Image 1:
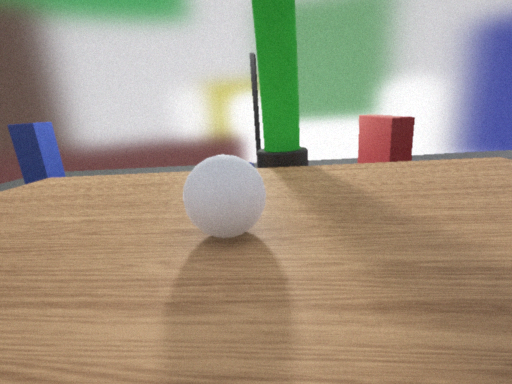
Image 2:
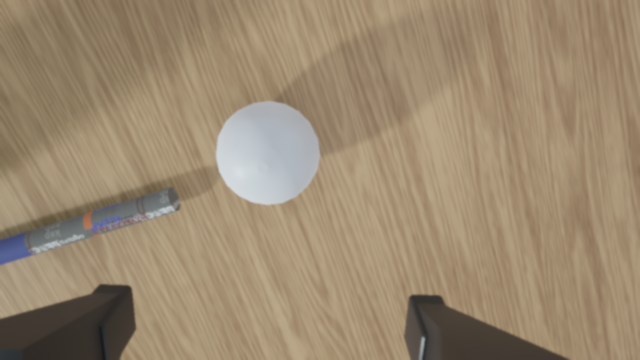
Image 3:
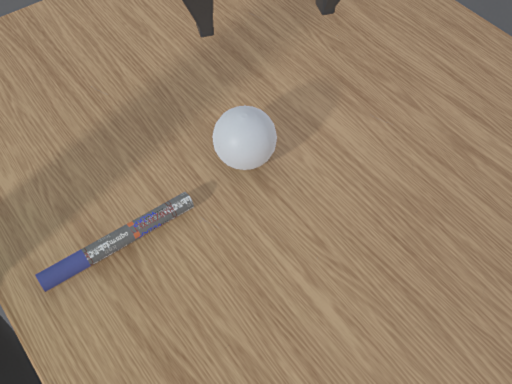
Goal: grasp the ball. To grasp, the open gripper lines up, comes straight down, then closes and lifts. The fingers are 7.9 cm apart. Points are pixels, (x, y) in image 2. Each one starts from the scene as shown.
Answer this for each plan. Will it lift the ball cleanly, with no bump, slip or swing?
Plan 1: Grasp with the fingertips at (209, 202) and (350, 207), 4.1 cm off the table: No.
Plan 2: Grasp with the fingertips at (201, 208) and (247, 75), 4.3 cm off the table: No.
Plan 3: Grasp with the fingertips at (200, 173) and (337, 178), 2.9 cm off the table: Yes.
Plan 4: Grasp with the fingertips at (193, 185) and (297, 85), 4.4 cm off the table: No.
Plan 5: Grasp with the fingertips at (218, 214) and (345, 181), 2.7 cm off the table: No.
